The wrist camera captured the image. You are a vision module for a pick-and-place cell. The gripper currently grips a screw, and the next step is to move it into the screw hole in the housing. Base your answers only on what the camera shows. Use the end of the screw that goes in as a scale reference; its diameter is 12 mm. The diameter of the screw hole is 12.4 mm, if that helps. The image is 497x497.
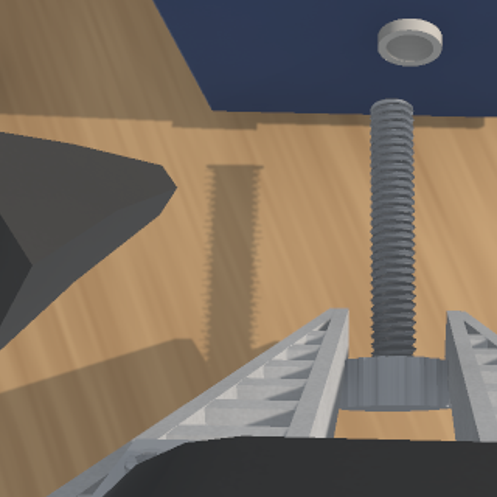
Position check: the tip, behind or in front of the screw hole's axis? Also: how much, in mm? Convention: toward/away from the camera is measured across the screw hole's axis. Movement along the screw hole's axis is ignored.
Behind, 9.4 mm
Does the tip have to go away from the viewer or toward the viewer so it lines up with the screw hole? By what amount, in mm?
Toward, 9.4 mm
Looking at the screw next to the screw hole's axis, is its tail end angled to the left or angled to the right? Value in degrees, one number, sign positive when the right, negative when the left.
+2
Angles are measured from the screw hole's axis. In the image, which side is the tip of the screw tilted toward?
Left
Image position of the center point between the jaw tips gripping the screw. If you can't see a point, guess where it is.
[397, 332]
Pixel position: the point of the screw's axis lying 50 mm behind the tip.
[393, 288]
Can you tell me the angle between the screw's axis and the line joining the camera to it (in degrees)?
63°
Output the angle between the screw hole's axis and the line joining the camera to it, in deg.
58°
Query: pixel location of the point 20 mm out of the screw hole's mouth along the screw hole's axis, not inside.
[408, 120]
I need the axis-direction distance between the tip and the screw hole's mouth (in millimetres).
11.8 mm
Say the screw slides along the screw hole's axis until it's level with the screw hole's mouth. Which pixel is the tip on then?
[392, 68]
